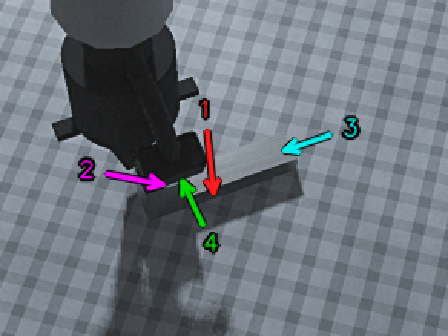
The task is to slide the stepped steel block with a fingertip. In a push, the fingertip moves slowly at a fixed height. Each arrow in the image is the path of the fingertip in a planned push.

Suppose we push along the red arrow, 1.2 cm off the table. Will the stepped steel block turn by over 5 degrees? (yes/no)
yes
